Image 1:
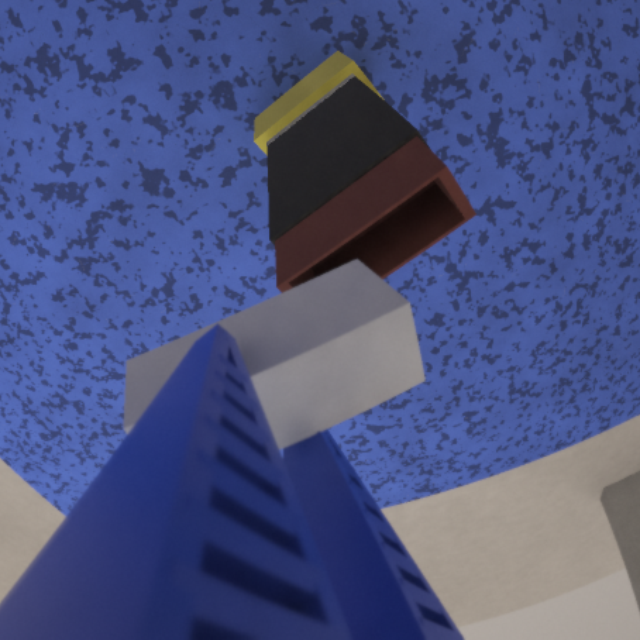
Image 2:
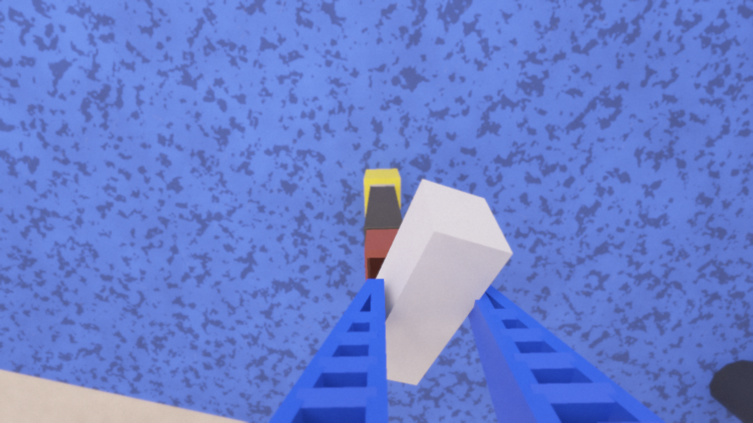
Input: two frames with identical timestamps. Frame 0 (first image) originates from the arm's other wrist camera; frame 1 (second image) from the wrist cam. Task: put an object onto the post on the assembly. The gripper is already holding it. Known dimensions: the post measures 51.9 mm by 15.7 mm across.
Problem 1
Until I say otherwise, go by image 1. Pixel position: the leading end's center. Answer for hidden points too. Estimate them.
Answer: [257, 344]

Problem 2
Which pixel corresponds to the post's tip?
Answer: [377, 251]

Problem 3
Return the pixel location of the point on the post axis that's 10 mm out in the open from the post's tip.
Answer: [385, 272]

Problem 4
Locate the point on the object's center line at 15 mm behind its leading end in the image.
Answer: [273, 380]

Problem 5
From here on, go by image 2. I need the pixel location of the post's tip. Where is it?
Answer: [386, 310]

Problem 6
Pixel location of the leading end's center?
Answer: [415, 260]

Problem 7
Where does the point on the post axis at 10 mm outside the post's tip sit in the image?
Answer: [386, 324]

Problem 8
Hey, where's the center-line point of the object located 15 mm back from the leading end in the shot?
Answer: [420, 296]

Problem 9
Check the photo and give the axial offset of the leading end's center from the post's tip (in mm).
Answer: 21

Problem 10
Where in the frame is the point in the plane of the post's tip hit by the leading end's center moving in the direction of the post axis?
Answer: [409, 238]

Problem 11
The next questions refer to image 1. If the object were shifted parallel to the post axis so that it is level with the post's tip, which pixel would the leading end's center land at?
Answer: [258, 292]

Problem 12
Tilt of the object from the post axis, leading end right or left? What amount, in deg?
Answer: 16 deg left

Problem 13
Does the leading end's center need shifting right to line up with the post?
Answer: yes

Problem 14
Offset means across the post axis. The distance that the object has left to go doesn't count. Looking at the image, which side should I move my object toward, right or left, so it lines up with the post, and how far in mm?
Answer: Right, 31 mm

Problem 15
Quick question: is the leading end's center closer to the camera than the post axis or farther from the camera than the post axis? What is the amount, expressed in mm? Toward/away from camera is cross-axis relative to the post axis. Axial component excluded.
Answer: 6 mm farther

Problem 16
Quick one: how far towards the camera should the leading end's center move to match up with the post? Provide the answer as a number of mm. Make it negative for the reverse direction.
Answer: 6

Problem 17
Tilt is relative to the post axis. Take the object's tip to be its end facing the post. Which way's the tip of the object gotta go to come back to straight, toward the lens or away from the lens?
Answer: Toward

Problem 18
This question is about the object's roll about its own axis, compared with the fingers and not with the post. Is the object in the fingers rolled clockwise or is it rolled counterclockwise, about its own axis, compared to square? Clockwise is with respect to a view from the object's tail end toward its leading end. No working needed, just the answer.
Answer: clockwise

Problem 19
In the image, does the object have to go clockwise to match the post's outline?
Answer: No.

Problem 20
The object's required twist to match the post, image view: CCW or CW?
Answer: CCW

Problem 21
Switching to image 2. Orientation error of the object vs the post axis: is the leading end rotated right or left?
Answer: right
